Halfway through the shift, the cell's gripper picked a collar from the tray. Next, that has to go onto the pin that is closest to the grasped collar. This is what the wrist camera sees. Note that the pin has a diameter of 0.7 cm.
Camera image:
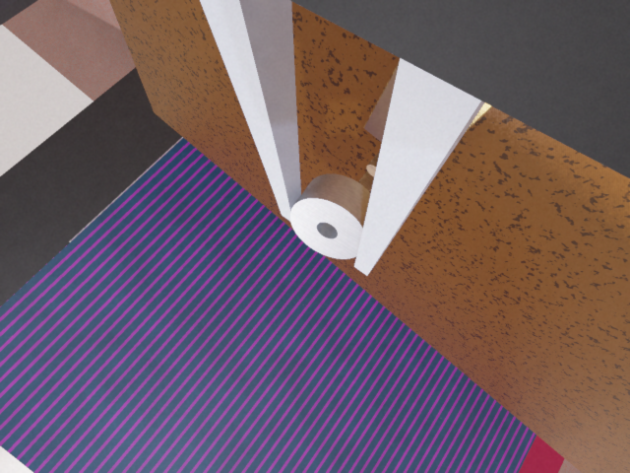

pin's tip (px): (373, 171)
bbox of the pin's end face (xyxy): [366, 164, 381, 178]
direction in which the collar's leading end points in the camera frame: [0.42, -0.69, 0.59]
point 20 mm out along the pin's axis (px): (343, 208)
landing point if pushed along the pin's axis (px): (367, 174)
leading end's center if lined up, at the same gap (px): (348, 202)
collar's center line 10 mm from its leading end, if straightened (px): (326, 223)
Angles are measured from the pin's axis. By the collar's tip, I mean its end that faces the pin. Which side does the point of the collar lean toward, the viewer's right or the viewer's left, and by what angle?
The viewer's left, 7°
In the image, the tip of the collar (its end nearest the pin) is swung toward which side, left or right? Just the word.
left
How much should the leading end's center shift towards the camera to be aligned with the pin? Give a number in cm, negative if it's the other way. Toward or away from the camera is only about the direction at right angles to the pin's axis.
0.55
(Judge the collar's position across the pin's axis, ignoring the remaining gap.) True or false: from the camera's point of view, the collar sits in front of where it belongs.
False
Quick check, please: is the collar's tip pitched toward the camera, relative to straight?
No
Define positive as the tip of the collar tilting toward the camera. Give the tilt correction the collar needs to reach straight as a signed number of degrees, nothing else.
19
